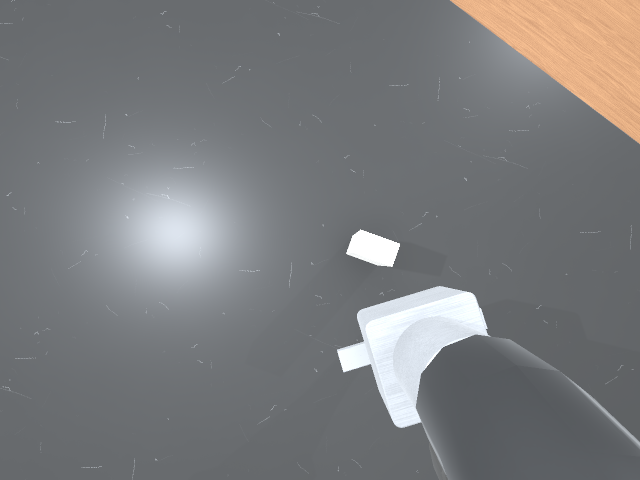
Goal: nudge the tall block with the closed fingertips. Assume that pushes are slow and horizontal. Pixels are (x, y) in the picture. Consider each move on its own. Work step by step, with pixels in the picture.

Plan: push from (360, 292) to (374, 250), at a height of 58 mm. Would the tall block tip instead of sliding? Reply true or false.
Center of mass: (370, 249)
The push is 58 mm up, and the edge of the base is 9 mm past the center of mass.
Tipping takes table friction over about 0.2, and most tables have more.
Answer: true

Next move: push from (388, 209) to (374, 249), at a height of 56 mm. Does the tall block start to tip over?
Center of mass: (370, 249)
The push is 56 mm up, and the edge of the base is 9 mm past the center of mass.
Tipping takes table friction over about 0.2, and most tables have more.
Answer: Yes.
